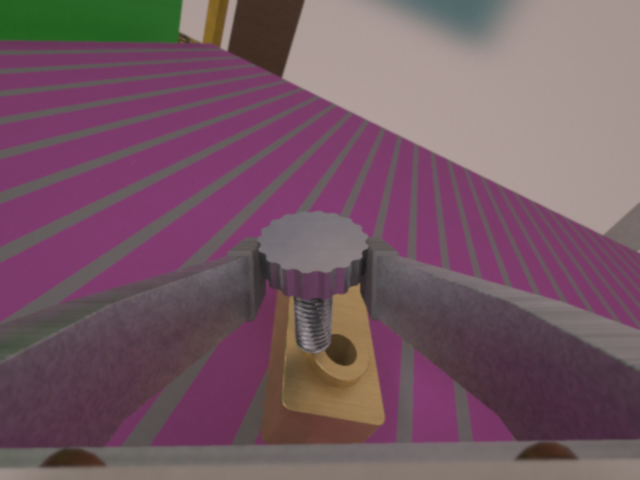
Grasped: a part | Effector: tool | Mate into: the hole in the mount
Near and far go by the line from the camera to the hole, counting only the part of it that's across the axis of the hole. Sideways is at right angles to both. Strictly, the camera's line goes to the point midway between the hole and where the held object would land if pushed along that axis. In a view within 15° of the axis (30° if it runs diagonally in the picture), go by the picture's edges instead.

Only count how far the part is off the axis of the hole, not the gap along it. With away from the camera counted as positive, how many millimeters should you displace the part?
8.4 mm

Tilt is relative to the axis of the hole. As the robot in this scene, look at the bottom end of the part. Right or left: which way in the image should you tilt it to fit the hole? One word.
left
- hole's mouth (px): [340, 349]
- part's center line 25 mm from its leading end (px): [313, 297]
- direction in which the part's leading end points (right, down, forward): [-0.01, 0.83, 0.56]
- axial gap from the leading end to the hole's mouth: 4.2 mm
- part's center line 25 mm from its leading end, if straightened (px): [335, 302]
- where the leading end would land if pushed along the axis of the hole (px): [309, 344]
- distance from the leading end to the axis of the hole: 14.9 mm
